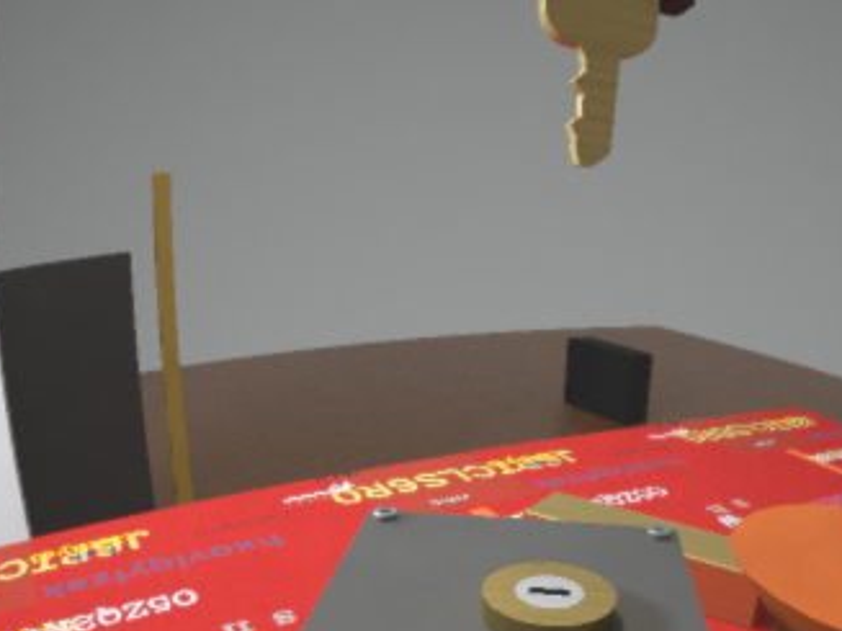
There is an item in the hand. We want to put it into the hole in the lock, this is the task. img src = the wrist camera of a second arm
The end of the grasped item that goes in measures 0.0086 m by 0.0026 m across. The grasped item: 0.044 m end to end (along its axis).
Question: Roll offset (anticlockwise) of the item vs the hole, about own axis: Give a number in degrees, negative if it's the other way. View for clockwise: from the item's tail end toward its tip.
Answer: +20
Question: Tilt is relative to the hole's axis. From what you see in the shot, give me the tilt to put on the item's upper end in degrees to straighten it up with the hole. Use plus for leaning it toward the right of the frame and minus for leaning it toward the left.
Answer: -3°
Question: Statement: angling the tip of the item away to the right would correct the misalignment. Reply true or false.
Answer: true
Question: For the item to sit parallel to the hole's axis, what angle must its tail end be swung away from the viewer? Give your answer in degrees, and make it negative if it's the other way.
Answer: -6
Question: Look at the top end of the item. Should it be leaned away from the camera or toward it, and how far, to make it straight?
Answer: Toward the camera, 6 degrees
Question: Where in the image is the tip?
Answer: x=583, y=166
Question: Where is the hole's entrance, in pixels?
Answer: x=549, y=591
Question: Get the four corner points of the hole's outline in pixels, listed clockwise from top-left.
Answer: x=528, y=586, x=570, y=589, x=570, y=596, x=528, y=593
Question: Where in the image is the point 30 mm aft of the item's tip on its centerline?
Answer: x=599, y=14
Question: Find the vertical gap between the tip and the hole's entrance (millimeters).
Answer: 85 mm
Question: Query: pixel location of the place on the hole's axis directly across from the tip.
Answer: x=577, y=165
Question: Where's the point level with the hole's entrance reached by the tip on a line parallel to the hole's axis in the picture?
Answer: x=554, y=593
